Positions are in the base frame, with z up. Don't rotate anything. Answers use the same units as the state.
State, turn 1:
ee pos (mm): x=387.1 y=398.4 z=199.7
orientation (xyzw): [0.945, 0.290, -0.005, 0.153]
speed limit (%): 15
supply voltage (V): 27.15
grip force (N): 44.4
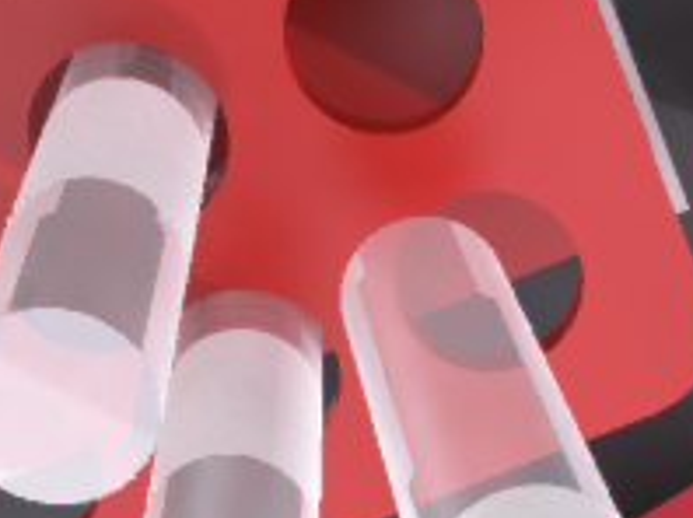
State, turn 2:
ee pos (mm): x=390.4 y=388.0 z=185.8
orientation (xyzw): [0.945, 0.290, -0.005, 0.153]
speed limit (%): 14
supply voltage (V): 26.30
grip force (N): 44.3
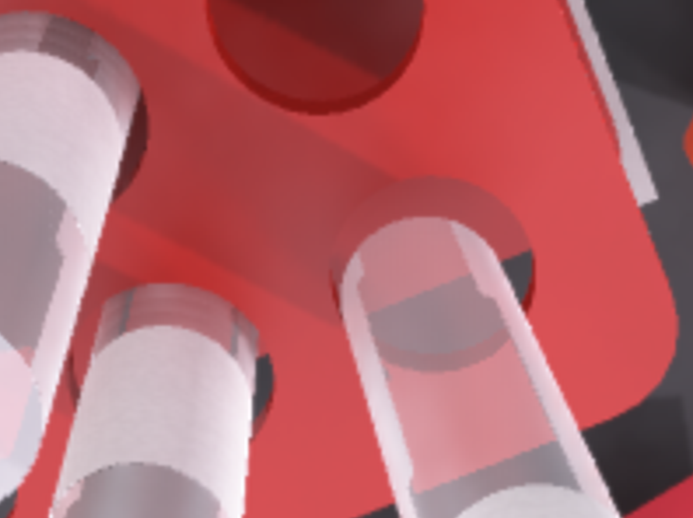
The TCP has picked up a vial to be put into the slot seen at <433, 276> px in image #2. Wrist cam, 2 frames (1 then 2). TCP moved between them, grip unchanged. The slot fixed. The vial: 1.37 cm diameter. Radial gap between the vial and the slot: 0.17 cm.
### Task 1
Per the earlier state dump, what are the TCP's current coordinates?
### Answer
x=390.4 y=388.0 z=185.8
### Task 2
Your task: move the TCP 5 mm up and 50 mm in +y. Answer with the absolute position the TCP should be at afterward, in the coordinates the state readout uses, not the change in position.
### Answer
x=390.4 y=438.0 z=190.8
